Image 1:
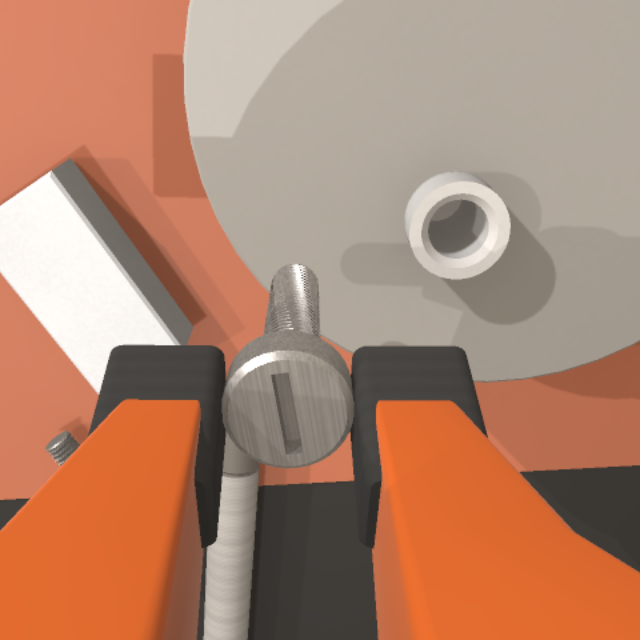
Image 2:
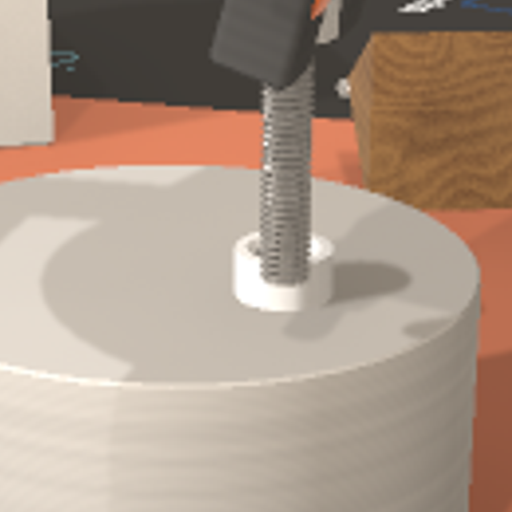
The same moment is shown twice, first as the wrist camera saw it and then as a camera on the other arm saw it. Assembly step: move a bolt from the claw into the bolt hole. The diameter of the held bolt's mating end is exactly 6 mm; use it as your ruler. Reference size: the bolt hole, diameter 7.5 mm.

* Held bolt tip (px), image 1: (294, 285)
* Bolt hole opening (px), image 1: (459, 231)
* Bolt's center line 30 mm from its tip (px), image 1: (288, 395)
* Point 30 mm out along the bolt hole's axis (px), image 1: (515, 319)
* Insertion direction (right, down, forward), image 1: [0.02, -0.41, 0.91]
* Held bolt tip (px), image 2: (285, 278)
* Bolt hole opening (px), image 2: (284, 247)
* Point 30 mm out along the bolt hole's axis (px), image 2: (287, 3)
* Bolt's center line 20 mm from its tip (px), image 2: (287, 108)
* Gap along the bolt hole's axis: 4 mm
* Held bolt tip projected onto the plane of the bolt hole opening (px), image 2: (285, 310)
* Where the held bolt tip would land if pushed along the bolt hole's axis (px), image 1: (295, 275)

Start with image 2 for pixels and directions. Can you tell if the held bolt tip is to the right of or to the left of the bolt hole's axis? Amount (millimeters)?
0 mm

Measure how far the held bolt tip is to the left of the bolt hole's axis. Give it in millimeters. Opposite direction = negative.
0

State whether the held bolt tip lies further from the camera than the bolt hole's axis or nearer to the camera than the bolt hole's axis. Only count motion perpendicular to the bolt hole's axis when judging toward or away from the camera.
Nearer

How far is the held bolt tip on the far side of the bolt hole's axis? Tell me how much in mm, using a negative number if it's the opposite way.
-21
